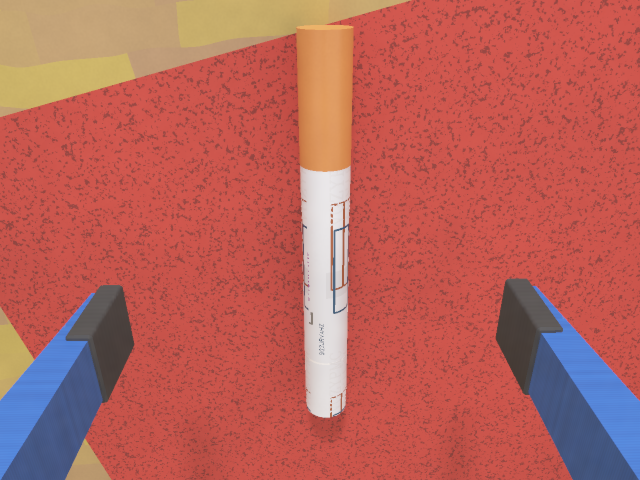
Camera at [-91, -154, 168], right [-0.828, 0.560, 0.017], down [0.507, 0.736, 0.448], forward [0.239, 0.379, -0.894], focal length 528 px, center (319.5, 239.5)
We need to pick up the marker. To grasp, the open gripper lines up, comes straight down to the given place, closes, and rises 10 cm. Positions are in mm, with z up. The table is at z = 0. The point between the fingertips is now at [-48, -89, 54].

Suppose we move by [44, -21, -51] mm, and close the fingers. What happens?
A finger hits the marker on the way in.

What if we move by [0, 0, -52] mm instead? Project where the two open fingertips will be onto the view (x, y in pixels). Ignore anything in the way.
[175, 229] and [451, 224]

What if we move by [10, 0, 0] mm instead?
[101, 333] and [466, 327]
